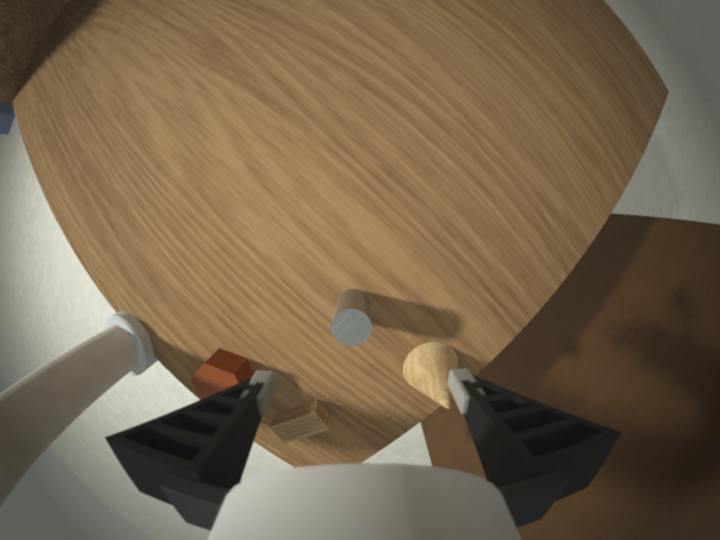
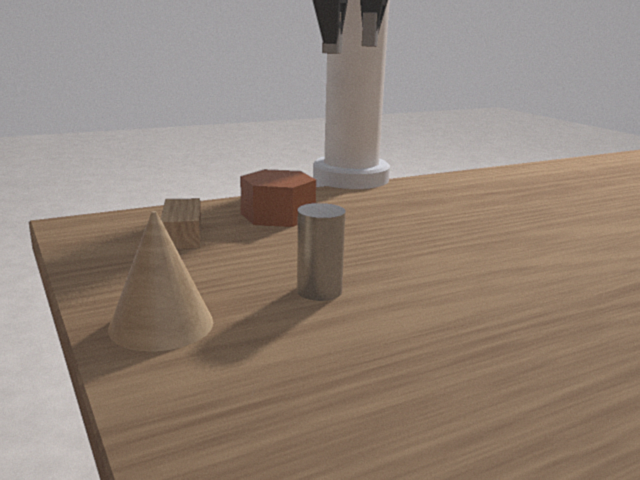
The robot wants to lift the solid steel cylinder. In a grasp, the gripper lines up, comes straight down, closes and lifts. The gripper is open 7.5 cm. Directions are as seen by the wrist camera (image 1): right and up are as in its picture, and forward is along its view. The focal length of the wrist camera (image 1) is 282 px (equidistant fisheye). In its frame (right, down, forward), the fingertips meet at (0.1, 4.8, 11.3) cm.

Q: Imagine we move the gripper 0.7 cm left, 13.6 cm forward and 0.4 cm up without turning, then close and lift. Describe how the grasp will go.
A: It's held firmly, and lifts cleanly.
